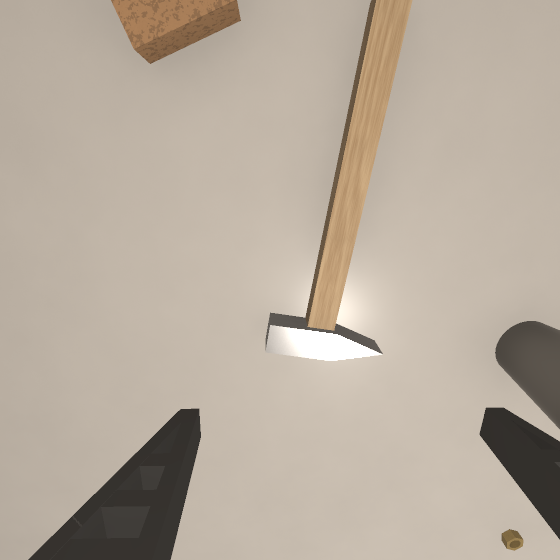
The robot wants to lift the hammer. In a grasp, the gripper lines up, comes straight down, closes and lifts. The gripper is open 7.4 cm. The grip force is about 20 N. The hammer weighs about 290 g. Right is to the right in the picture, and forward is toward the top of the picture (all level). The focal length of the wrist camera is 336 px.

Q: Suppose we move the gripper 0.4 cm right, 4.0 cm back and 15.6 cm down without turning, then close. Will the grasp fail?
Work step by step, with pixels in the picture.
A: Open fingertips: (251, 316) and (351, 316)
Their height above the table: 0.9 cm
Way in: clear.
The fingers overlap it by 1.3 cm from their tips.
Width at the pads: 4.8 cm
Once gripped, the pads press on it about 10° from head-on.
Weight: about 290 g
Center of mass: (317, 318), 1.5 cm horizontally from the middle of where it's gripped
The pads can hold that.
Answer: No

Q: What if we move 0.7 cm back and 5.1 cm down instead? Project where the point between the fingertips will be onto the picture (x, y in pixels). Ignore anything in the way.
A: (317, 348)

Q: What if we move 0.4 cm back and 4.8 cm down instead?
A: (317, 344)

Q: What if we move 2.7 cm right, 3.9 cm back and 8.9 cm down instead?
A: (353, 364)
